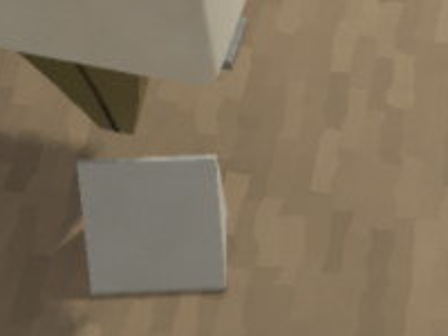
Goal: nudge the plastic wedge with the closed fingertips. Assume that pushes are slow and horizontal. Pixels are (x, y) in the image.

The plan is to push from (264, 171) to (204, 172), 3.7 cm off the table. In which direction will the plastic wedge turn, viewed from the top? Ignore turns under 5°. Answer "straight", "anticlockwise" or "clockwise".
anticlockwise
